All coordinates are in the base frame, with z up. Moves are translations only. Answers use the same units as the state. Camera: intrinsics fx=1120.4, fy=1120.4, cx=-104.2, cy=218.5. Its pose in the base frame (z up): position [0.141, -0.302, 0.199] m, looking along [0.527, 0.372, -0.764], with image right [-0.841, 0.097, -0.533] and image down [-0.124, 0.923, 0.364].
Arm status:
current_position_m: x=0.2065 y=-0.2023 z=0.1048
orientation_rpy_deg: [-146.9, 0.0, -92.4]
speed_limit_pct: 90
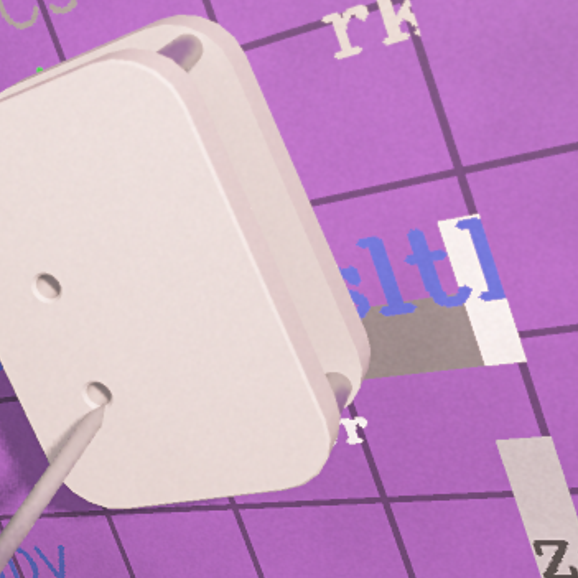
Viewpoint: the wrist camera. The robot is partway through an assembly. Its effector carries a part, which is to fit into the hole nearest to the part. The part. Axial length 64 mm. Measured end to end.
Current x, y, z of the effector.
x=0.2065 y=-0.2023 z=0.1048
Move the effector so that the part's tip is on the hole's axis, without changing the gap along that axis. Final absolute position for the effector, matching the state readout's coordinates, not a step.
x=0.2085 y=-0.2024 z=0.1048
